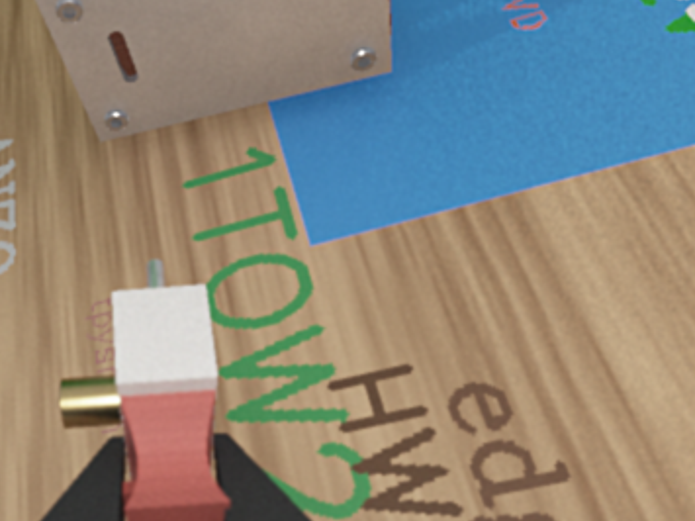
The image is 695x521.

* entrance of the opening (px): (123, 57)
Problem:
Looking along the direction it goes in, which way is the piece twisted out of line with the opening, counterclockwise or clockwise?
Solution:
It's twisted 14° clockwise out of line.
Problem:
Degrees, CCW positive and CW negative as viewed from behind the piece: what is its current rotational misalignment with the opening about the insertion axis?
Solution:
-14°
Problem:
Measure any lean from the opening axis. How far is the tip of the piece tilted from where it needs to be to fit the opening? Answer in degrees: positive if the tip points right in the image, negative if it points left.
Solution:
-2°
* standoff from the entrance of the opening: 54.3 mm
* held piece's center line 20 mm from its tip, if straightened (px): (160, 389)
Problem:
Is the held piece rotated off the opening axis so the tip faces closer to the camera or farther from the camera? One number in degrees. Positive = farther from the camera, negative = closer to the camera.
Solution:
1
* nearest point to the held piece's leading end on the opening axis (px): (127, 274)
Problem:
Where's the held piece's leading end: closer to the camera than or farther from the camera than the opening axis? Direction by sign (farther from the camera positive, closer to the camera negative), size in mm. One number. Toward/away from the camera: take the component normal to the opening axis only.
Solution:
2.3
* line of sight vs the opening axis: 38 deg
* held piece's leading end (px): (155, 282)
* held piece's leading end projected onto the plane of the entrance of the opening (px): (146, 66)
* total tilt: 2 deg
